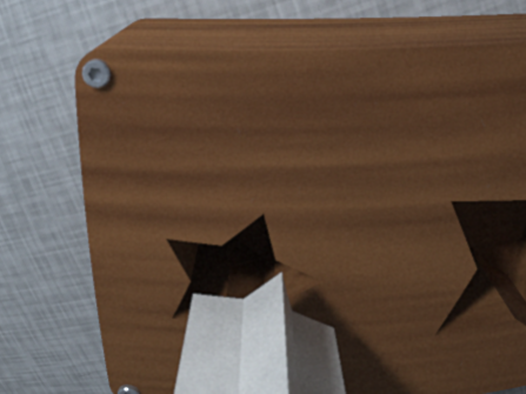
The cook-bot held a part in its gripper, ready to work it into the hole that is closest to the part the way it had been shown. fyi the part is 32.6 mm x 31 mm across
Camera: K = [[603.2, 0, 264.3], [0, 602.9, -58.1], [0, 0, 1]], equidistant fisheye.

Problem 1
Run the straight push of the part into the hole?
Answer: No. Move the part 5.0 mm left and 5.9 mm towards the camera. Then guide it straight in.
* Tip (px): (257, 327)
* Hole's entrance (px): (237, 282)
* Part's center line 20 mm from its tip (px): (256, 384)
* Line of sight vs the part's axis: 38°
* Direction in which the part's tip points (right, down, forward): [0.00, -0.02, 1.00]
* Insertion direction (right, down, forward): [0.00, -0.02, 1.00]

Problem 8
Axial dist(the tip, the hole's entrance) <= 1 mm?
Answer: No
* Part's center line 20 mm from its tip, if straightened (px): (256, 384)
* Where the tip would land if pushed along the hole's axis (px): (257, 303)
